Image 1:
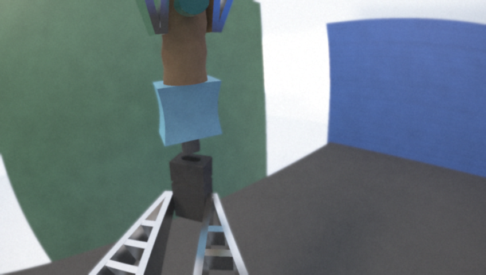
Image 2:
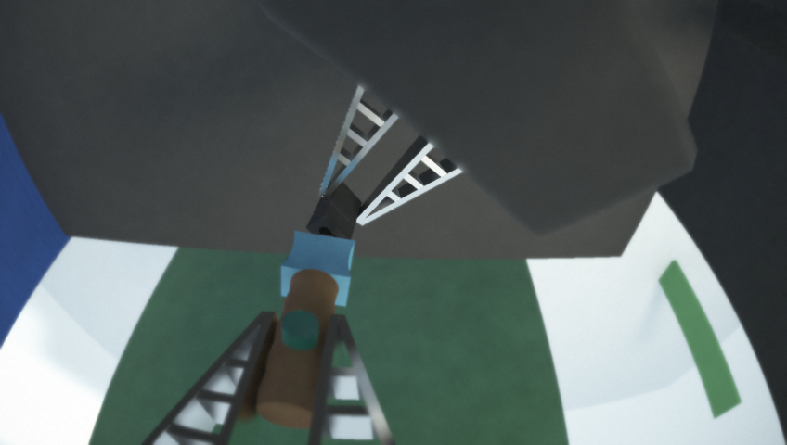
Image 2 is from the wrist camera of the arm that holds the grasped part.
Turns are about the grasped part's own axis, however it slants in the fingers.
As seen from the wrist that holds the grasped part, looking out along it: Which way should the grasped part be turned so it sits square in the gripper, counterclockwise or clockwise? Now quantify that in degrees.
10.8 deg counterclockwise
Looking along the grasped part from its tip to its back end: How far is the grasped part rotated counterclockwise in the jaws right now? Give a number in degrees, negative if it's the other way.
+10.8
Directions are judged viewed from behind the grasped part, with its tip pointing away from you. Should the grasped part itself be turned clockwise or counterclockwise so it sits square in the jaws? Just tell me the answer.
counterclockwise
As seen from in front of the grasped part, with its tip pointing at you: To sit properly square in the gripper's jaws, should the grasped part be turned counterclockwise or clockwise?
clockwise
